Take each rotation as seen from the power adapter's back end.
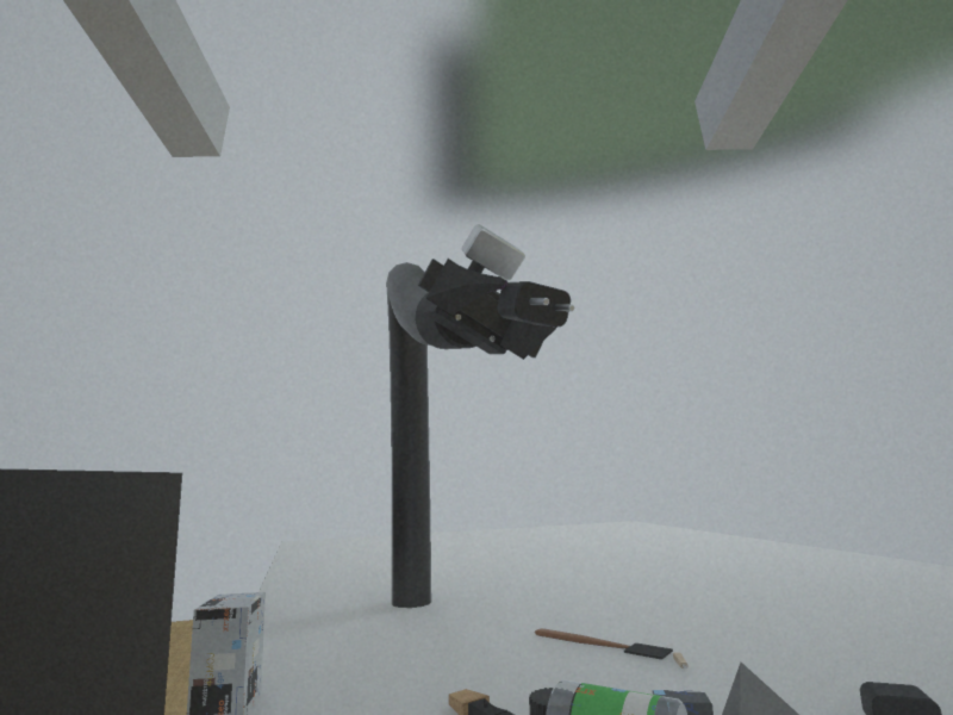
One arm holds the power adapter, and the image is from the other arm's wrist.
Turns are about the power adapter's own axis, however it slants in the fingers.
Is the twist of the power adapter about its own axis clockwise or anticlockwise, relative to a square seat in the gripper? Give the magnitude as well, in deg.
Clockwise, 19.3 degrees
